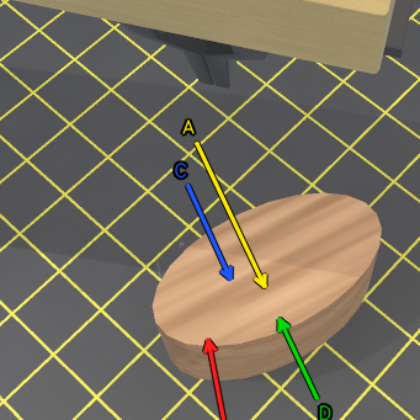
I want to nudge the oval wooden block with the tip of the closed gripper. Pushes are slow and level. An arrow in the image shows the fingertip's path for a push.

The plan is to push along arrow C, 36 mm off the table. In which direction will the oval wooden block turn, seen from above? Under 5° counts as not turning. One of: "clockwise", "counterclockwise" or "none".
counterclockwise
